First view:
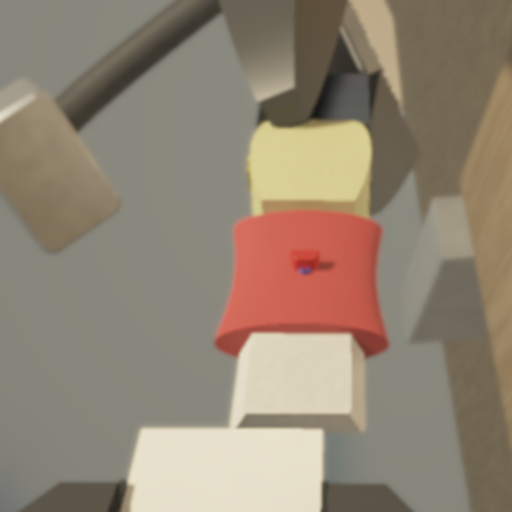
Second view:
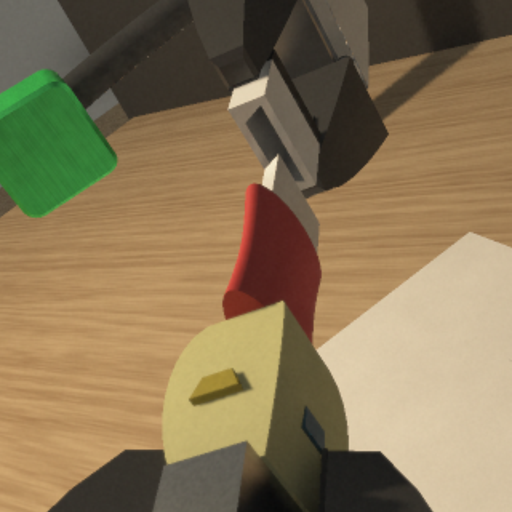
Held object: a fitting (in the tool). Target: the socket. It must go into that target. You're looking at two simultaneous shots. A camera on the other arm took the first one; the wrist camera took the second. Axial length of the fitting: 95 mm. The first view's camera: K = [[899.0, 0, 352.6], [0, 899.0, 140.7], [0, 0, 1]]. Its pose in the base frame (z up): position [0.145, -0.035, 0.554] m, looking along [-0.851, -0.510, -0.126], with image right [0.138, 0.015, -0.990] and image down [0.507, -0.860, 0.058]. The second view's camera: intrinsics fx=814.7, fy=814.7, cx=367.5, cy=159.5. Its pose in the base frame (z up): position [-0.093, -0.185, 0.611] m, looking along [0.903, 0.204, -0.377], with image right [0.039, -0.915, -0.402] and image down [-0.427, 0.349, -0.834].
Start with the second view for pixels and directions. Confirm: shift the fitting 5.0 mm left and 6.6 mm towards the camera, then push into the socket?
Yes. It's already straight, so go ahead.
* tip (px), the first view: (297, 423)
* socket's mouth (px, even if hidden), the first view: (233, 450)
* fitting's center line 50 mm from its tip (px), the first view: (309, 212)
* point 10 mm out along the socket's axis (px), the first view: (241, 393)
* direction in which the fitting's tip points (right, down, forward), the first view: [0.01, 0.52, -0.85]
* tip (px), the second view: (290, 191)
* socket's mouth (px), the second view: (273, 148)
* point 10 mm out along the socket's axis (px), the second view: (268, 174)
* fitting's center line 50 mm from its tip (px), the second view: (266, 373)
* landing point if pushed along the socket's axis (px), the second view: (292, 178)
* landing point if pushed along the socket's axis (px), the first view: (295, 452)

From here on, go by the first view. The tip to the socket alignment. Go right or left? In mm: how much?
left, 8.3 mm
